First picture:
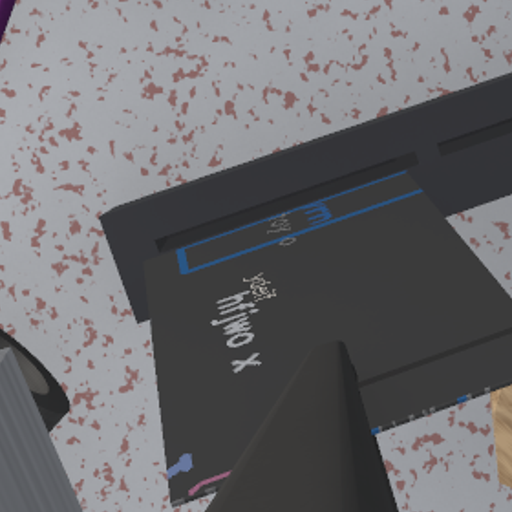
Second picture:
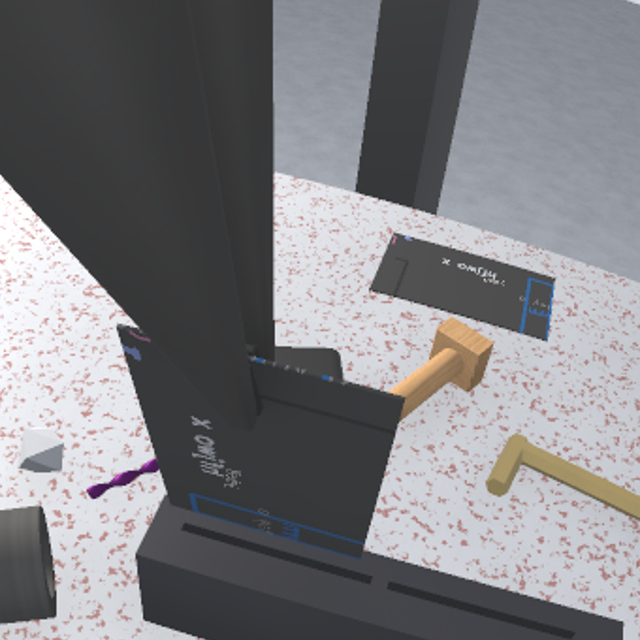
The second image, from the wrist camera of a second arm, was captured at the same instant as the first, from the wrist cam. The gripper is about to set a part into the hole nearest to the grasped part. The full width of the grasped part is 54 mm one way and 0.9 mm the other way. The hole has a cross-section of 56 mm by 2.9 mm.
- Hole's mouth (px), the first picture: [288, 201]
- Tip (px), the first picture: [276, 217]
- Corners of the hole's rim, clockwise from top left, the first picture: [154, 239], [414, 150], [419, 164], [159, 253]
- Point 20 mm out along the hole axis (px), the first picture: [293, 207]
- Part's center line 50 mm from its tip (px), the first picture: [321, 321]
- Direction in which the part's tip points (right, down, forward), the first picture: [-0.20, -0.35, 0.92]
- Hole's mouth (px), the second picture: [275, 553]
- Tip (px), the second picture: [264, 531]
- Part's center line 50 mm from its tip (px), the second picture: [260, 449]
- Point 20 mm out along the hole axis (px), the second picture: [280, 509]
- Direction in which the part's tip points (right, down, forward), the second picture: [0.03, 0.40, 0.92]
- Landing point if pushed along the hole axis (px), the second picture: [262, 553]
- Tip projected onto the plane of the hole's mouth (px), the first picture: [274, 213]
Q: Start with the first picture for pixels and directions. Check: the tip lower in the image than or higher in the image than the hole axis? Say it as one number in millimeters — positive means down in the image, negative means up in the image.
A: 2
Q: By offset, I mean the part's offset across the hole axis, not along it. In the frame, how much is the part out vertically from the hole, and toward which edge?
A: 2 mm, toward the bottom edge
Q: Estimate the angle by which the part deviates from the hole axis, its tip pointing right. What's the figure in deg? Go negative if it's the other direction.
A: -6
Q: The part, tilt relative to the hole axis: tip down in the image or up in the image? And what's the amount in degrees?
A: Up, 15°
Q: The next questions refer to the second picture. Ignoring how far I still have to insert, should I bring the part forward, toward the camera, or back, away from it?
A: I should bring it back.
